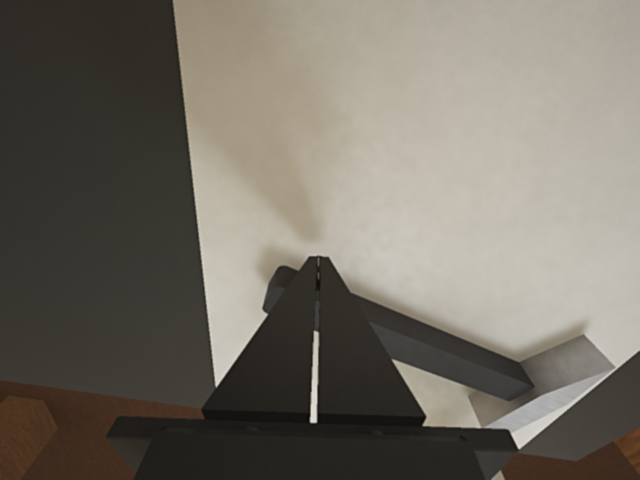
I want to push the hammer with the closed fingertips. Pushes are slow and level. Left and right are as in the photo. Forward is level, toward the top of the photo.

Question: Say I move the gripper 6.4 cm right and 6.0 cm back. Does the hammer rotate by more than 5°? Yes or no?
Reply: No

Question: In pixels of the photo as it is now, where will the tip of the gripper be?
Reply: (407, 329)
